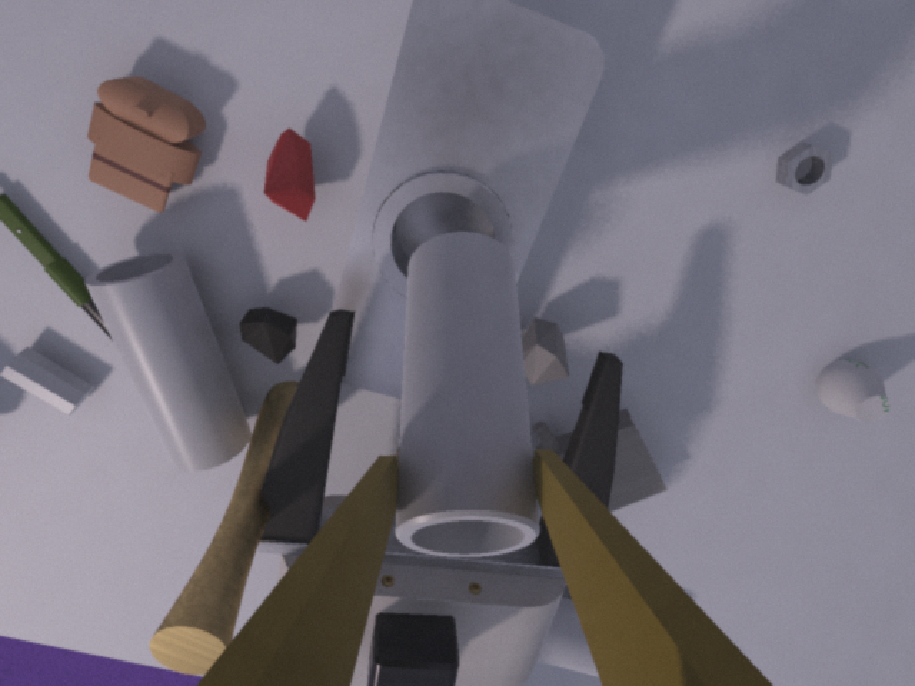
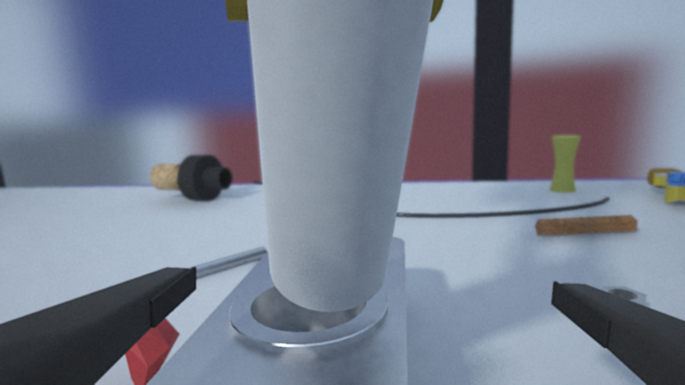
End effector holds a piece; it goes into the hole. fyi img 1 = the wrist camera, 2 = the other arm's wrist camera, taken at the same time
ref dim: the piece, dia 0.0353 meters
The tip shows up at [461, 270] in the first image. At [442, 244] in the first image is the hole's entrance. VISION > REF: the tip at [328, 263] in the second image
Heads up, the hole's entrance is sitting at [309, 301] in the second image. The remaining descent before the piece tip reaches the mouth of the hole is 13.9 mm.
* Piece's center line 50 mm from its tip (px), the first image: [464, 402]
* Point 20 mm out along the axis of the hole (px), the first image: [441, 264]
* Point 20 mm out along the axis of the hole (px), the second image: [305, 241]
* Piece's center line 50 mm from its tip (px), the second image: [335, 113]
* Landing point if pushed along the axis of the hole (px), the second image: [331, 305]
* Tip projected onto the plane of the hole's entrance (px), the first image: [461, 256]
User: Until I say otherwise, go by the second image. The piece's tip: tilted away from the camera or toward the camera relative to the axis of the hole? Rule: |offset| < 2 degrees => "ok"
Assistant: Away
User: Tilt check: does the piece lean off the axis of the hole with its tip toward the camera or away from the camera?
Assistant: Away
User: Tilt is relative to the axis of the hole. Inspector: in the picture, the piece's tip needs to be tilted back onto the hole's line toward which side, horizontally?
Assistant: Right
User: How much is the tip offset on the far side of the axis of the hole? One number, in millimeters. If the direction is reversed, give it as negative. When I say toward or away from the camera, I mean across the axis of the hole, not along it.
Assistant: -3.8
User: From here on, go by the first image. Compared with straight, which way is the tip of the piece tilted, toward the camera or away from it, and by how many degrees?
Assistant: Toward the camera, 26.5°
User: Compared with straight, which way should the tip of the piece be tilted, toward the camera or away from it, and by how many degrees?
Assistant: Away from the camera, 26.5°
